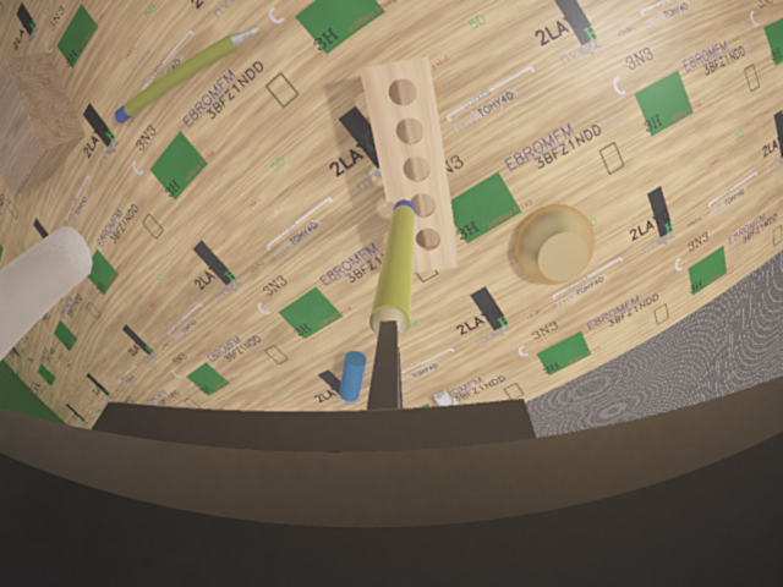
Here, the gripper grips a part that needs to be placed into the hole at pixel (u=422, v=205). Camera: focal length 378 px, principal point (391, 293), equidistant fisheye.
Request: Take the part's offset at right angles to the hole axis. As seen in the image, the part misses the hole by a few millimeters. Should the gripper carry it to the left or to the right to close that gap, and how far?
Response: To the right, 10.8 mm
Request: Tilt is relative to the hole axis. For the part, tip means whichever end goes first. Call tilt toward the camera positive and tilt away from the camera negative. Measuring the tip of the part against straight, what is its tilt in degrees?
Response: -3°
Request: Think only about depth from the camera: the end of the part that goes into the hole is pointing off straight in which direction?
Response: Away from the camera
